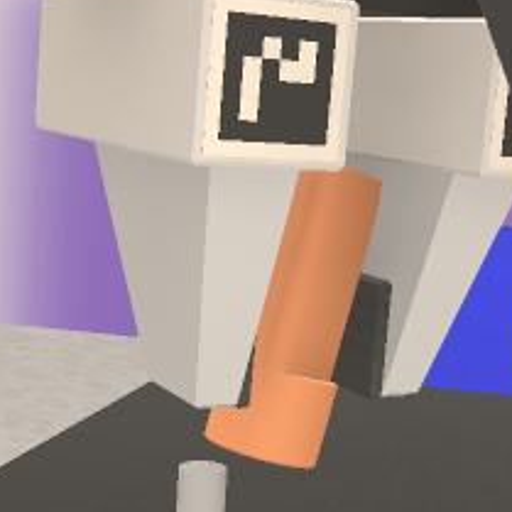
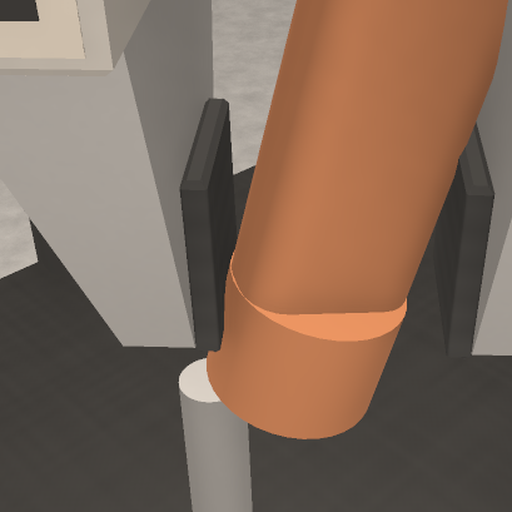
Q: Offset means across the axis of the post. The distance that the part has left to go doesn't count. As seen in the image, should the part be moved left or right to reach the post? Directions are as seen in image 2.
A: Left
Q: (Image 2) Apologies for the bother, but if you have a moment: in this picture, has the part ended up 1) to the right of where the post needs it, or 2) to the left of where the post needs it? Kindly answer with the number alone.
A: 1
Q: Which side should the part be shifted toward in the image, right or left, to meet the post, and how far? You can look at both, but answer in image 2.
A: Left, 6.4 mm
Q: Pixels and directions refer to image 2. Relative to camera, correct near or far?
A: Far
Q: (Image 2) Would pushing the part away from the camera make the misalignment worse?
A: No
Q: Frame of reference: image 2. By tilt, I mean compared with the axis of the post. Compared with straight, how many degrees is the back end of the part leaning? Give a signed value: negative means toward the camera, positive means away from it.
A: -2°
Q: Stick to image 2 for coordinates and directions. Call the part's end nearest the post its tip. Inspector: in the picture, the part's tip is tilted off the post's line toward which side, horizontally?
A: Left
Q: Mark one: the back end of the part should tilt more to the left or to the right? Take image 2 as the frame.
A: left
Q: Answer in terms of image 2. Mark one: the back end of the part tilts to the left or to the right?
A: right
